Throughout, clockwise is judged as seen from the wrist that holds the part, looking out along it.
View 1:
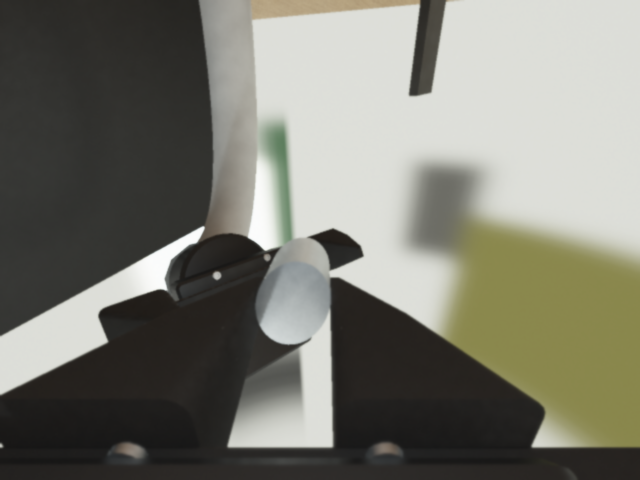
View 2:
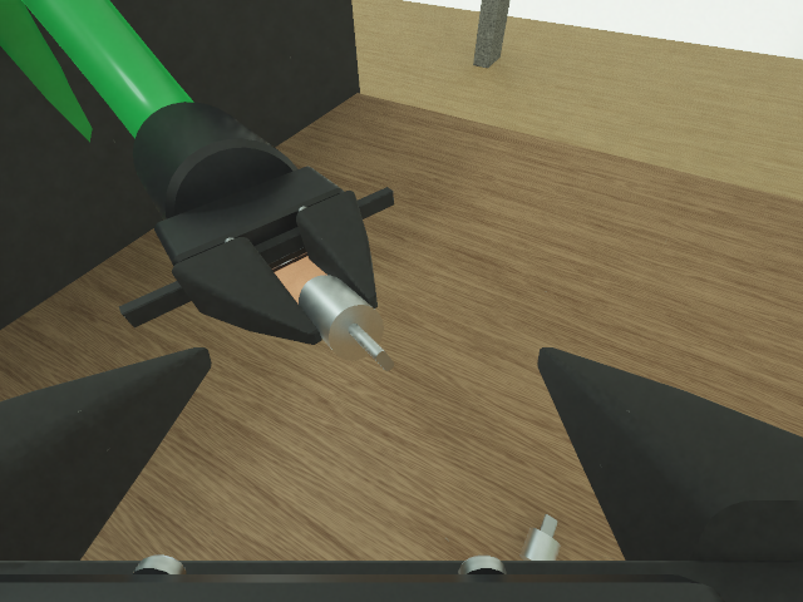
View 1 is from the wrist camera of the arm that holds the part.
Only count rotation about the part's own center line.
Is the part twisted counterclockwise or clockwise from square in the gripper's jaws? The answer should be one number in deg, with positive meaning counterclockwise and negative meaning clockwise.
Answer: -16
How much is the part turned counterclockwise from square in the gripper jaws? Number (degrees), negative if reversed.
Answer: -16
